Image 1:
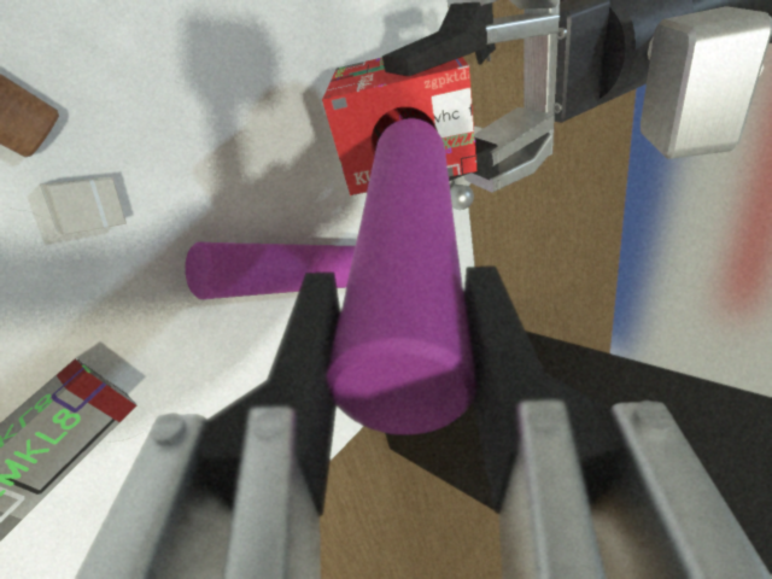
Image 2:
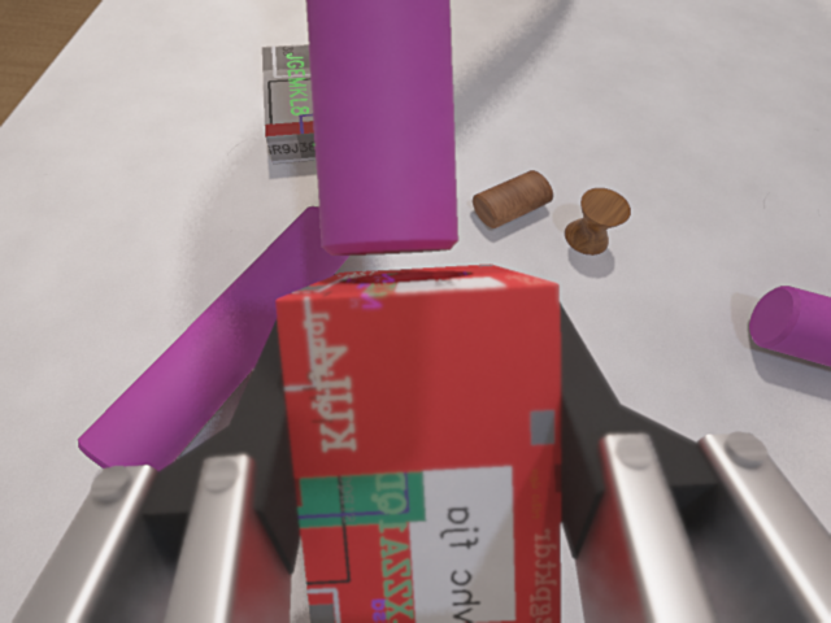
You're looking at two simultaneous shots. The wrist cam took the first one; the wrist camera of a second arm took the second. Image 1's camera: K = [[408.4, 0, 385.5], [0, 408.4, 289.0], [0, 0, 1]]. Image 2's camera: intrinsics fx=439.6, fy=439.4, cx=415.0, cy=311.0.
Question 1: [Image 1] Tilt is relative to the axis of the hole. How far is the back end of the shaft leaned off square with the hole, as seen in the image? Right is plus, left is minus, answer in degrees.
-3°
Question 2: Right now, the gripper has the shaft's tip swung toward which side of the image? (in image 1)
Right
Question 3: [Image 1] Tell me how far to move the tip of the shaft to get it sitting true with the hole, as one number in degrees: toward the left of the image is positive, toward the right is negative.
3°
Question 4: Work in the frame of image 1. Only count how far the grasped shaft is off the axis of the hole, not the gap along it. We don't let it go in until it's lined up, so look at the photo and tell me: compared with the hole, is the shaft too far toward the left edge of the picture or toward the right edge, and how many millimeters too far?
Toward the right edge, 2.1 mm
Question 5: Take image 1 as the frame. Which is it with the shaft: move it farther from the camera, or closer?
Move it closer to the camera, 2.8 mm.
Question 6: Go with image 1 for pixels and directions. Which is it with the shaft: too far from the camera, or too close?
Too far from the camera, 2.8 mm.
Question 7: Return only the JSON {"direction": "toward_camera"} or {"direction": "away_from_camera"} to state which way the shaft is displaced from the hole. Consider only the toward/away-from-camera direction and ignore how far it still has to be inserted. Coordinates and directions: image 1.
{"direction": "away_from_camera"}
